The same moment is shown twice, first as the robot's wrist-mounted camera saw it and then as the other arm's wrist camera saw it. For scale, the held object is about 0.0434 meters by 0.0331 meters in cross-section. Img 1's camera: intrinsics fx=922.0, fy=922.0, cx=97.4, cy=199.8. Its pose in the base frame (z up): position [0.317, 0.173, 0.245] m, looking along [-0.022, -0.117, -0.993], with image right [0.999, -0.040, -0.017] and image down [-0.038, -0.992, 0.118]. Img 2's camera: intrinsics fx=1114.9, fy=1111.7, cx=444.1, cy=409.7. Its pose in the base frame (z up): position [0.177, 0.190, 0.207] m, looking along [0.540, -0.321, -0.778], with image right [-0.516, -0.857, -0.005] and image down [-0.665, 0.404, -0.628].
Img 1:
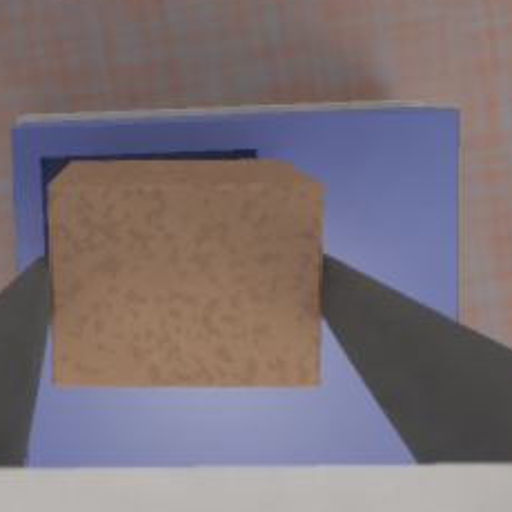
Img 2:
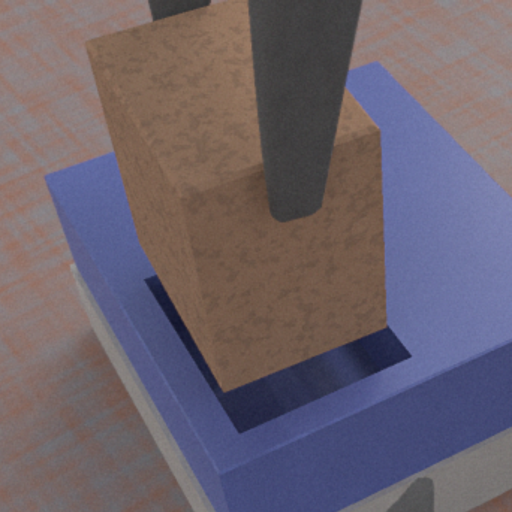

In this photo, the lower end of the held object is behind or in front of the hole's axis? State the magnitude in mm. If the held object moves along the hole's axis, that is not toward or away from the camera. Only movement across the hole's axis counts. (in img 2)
4.8 mm behind
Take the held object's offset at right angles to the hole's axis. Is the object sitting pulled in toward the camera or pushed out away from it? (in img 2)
Pushed out away from the camera, 4.8 mm.
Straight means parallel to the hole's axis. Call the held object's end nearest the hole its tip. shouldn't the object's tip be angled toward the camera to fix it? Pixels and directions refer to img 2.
yes
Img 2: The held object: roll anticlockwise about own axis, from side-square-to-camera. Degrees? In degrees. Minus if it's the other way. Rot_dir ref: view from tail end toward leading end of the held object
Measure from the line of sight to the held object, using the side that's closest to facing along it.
17
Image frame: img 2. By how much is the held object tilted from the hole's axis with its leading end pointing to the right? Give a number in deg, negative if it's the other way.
-1
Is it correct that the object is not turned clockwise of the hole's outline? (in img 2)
No
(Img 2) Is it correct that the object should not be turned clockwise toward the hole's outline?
Yes
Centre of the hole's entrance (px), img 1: [151, 236]
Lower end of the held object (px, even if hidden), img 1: [176, 238]
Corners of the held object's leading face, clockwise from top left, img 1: [75, 164], [277, 162], [275, 311], [78, 311]
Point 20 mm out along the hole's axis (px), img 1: [155, 252]
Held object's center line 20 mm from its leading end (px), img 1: [179, 255]
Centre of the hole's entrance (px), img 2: [274, 316]
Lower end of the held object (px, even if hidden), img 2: [260, 286]
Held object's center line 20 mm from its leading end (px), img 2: [247, 210]
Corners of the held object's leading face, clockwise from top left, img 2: [145, 246], [288, 196], [381, 328], [226, 390]
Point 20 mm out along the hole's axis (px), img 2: [260, 240]
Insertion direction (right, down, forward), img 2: [0.00, 0.63, 0.78]
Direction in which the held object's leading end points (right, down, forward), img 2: [-0.02, 0.61, 0.80]
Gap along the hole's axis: 4.0 mm
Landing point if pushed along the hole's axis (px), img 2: [262, 301]
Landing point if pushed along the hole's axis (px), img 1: [174, 235]
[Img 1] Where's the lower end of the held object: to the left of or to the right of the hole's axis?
Right
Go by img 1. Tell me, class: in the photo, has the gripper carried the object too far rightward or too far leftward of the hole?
It has carried it too far rightward.
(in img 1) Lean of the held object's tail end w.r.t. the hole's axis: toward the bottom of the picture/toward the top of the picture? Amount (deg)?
0°
